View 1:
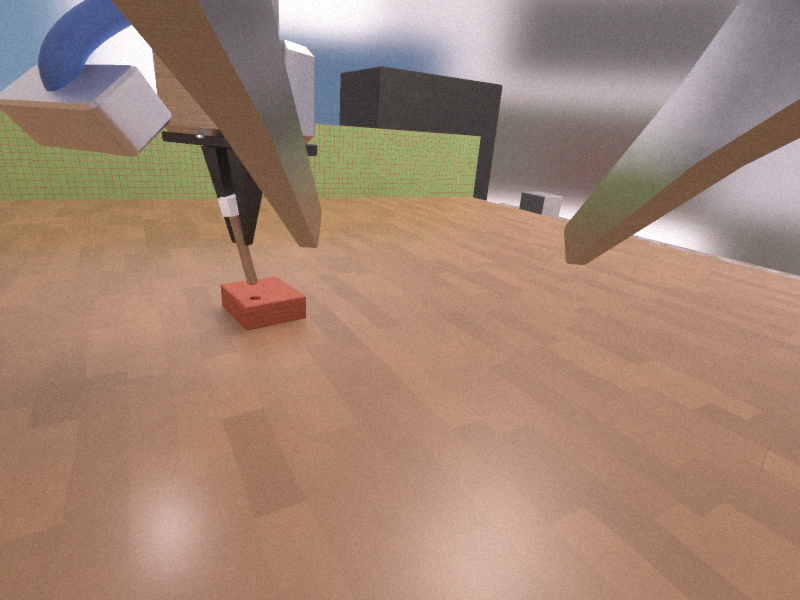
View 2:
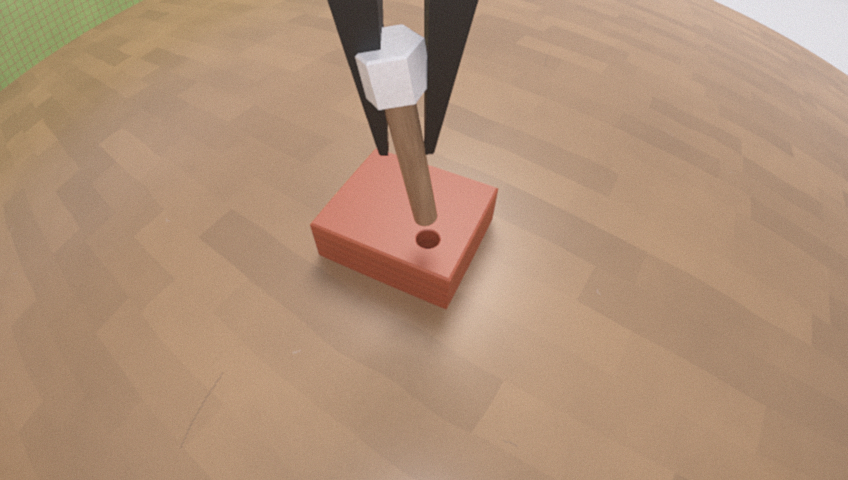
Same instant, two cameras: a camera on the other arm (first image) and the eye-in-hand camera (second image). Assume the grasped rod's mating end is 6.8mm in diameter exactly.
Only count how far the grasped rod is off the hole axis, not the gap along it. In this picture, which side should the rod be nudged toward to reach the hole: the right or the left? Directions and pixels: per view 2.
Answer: It should be nudged toward the right.
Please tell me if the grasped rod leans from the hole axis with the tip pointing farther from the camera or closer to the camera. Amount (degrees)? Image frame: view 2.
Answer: 8° farther
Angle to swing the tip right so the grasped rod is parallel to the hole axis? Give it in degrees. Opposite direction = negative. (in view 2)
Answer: -8
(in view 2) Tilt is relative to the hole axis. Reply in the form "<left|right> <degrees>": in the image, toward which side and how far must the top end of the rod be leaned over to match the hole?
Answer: right 8
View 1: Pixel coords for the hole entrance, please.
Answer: (255, 297)
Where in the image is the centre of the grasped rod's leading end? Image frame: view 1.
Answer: (253, 283)
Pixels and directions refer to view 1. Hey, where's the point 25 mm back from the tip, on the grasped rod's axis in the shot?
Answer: (243, 247)
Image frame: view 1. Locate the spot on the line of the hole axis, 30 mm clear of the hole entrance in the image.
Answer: (253, 254)
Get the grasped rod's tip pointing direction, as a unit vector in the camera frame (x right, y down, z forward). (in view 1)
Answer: [0.11, 0.90, 0.41]
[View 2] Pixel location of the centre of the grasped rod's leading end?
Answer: (425, 217)
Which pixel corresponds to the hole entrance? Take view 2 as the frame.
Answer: (427, 238)
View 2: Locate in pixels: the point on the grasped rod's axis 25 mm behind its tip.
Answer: (412, 159)
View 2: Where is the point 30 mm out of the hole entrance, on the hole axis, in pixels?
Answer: (429, 163)
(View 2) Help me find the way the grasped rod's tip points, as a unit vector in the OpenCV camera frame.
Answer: [0.13, 0.51, 0.85]
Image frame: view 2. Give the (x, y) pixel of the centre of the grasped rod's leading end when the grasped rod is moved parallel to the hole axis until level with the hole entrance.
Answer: (425, 239)
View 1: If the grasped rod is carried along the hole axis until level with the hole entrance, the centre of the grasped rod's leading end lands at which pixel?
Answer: (253, 297)
